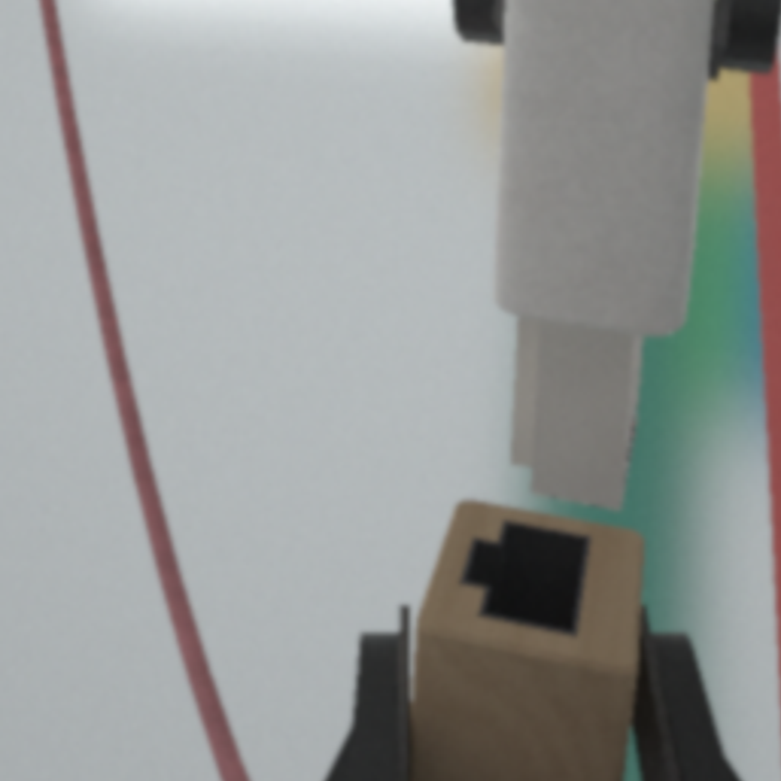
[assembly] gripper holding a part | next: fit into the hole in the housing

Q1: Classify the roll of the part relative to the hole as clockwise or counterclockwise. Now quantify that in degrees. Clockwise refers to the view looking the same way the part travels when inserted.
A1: clockwise, 2.7 deg

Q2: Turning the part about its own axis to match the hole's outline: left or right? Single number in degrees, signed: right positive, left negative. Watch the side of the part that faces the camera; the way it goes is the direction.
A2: 2.7

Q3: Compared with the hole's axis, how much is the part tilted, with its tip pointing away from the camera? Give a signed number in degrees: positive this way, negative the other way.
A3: 0.0

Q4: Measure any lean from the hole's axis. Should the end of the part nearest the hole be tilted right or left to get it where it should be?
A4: left

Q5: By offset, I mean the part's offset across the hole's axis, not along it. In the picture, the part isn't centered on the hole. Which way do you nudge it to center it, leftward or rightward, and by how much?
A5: Leftward, 3 mm

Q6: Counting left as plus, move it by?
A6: 3 mm

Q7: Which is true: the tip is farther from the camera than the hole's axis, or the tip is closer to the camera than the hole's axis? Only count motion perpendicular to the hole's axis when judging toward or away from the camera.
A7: closer

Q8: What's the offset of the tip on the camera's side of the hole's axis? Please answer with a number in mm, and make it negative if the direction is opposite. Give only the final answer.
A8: 4

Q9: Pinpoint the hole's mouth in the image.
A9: (537,574)

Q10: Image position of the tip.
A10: (585,461)

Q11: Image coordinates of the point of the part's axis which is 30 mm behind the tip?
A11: (610,87)

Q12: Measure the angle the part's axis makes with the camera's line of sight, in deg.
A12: 58.5 deg

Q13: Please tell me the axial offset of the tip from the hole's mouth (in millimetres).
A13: 14 mm

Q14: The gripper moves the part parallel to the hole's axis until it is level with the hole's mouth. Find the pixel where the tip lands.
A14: (570,615)
